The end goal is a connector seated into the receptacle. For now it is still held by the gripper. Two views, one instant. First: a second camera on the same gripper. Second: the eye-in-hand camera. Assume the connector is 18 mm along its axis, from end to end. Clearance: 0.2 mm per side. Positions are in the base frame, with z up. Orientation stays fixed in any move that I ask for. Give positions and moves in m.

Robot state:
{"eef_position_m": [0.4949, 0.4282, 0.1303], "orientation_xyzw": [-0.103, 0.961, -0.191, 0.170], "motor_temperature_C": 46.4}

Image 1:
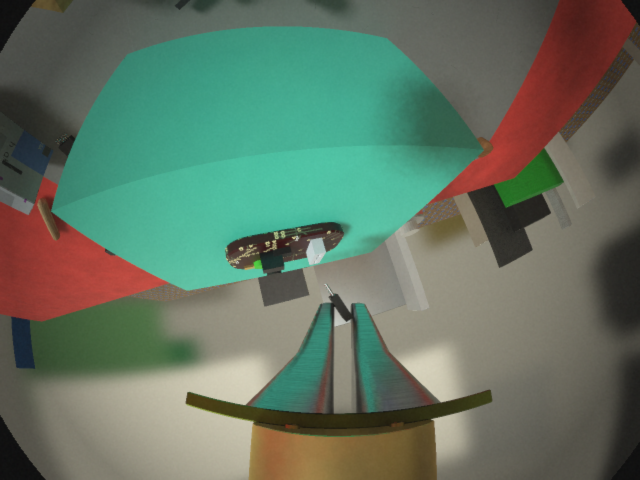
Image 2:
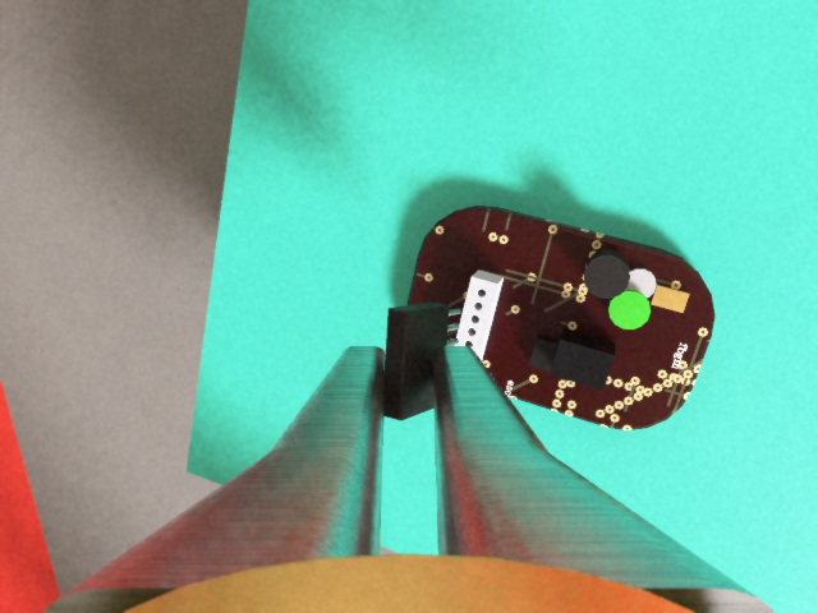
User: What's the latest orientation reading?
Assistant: [-0.103, 0.961, -0.191, 0.170]
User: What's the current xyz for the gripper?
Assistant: [0.4949, 0.4282, 0.1303]
